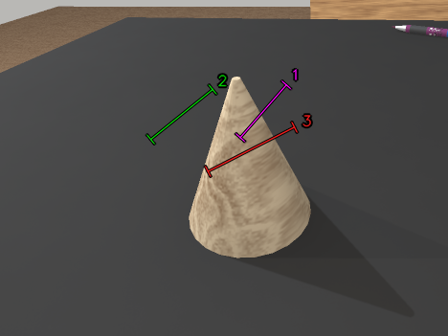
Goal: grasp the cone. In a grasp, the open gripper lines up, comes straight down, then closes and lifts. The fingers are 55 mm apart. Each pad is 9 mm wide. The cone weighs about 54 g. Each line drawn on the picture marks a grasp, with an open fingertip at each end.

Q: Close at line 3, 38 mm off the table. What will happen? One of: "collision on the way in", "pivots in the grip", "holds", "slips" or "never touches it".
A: holds
